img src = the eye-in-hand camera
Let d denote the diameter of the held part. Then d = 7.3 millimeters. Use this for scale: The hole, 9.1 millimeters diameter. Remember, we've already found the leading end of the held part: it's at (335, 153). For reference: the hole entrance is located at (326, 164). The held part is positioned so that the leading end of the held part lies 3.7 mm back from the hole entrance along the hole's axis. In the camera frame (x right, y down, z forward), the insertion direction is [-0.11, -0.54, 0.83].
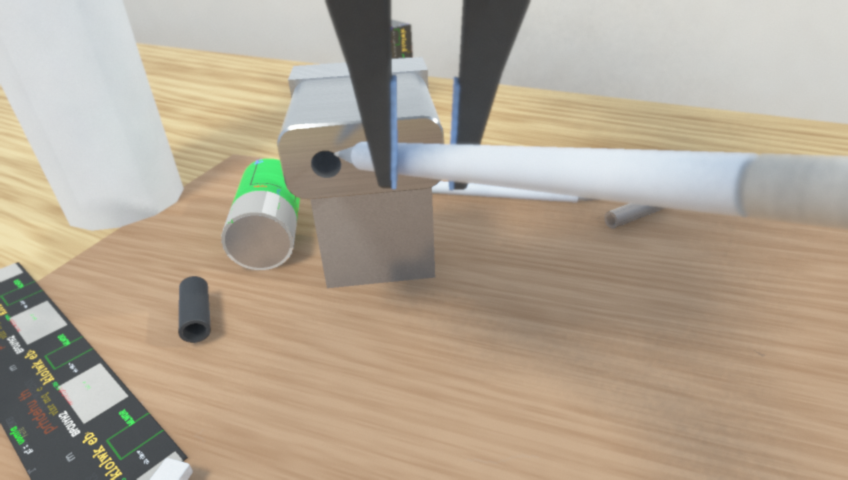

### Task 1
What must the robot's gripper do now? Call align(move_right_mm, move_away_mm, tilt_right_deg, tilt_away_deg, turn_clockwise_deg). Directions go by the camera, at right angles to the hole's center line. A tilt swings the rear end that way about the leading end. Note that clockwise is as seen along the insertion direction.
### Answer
align(-2.4, 5.4, -25, 25, 0)
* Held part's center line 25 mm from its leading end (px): (378, 157)
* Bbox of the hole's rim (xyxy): [310, 150, 341, 178]
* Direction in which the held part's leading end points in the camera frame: [-0.57, -0.17, 0.80]
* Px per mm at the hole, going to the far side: 3.0
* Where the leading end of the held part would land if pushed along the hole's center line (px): (335, 148)
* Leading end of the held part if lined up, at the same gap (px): (325, 169)
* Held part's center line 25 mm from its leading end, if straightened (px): (331, 194)
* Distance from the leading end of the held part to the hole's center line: 6 mm
